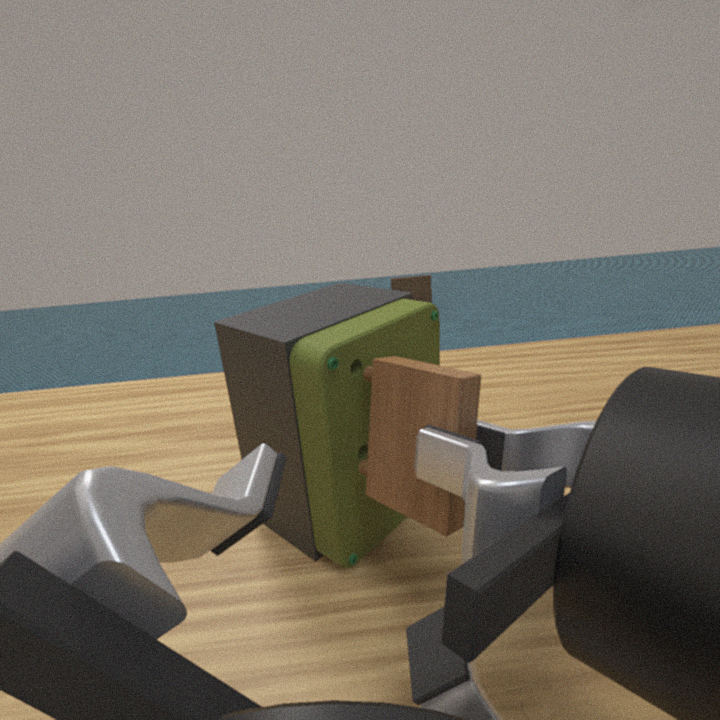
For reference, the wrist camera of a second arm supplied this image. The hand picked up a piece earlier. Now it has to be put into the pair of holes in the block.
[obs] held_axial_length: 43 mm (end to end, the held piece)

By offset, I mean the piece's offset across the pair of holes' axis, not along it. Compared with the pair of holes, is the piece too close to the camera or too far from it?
Too far
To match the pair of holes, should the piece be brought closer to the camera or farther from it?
Closer
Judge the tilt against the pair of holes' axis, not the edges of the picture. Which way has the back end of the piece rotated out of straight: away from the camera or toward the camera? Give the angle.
Toward the camera, 5°
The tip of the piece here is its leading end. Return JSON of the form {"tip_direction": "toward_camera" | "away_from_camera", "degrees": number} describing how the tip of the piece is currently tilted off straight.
{"tip_direction": "away_from_camera", "degrees": 5}
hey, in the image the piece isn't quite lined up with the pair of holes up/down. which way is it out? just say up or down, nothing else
down
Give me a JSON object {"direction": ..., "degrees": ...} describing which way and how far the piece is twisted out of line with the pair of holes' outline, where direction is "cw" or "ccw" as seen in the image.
{"direction": "cw", "degrees": 14}
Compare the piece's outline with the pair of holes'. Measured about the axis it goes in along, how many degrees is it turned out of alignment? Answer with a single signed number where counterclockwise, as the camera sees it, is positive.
-14 degrees
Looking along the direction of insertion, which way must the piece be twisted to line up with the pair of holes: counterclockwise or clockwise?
counterclockwise
